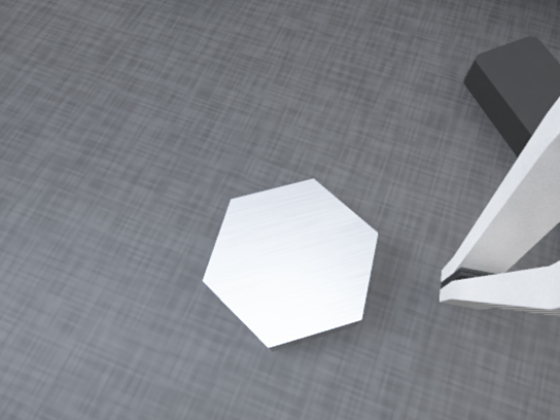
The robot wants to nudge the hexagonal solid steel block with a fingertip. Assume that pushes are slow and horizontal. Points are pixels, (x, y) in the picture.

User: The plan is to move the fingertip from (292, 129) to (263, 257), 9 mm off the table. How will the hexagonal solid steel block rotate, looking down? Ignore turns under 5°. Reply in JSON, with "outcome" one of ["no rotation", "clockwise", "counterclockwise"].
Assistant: {"outcome": "counterclockwise"}
